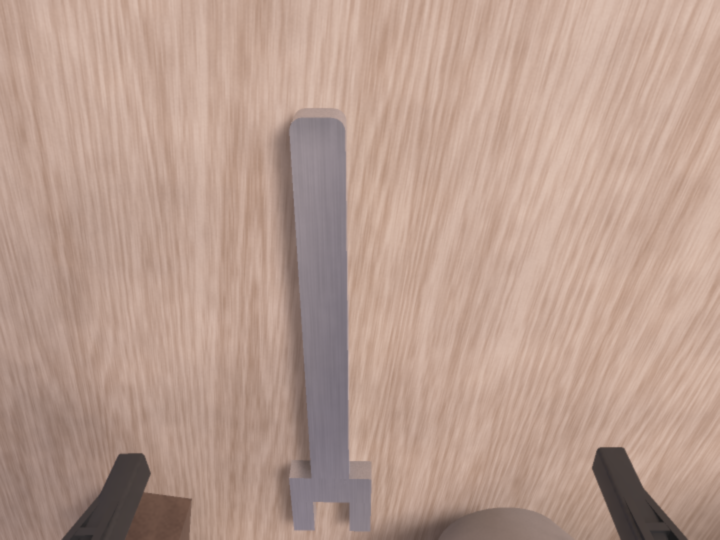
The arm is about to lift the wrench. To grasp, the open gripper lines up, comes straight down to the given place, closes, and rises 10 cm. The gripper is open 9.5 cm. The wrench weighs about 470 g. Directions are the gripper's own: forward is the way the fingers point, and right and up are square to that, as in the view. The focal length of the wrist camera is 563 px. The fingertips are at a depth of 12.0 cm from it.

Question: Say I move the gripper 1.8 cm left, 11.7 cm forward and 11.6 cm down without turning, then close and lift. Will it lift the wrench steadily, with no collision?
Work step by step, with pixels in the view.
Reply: Open fingertips: [245, 427] and [435, 424]
Their height above the table: 0.6 cm
Way in: clear.
The fingers overlap it by 0.6 cm from their tips.
Width at the pads: 1.9 cm
Once gripped, the pads press on it head-on.
Weight: about 470 g
Center of mass: [327, 383], 2.8 cm horizontally from the middle of where it's gripped
The pads can hold that.
Answer: Yes.

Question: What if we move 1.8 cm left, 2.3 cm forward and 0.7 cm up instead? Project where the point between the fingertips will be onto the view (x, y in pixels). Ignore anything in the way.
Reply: [293, 366]

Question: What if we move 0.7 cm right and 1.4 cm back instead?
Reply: [402, 517]

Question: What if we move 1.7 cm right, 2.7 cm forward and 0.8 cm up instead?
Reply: [435, 348]

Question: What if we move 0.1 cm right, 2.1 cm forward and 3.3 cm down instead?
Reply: [375, 478]

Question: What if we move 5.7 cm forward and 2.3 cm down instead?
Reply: [370, 365]
